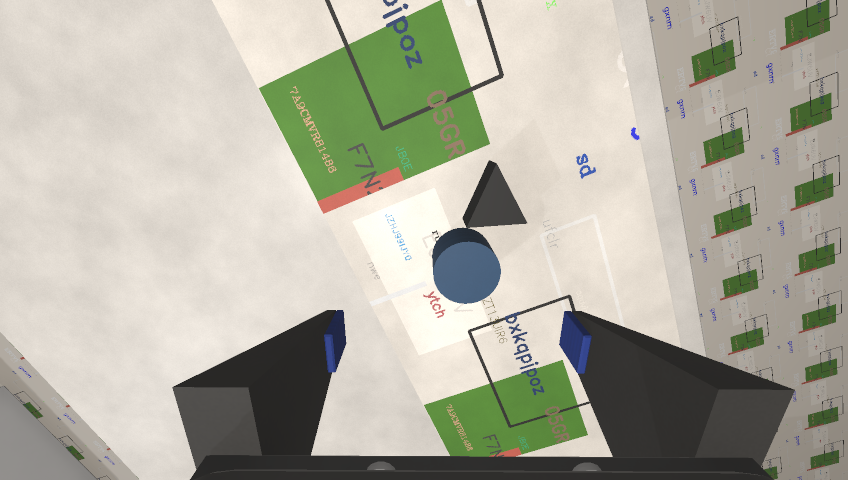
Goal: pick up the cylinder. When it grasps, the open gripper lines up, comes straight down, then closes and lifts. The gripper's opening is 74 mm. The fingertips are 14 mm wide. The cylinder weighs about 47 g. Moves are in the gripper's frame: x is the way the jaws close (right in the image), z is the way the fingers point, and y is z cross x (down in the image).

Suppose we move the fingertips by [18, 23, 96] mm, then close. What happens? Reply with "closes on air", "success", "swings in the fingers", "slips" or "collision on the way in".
closes on air

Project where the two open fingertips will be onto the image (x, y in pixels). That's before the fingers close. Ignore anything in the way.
[409, 273] and [524, 274]
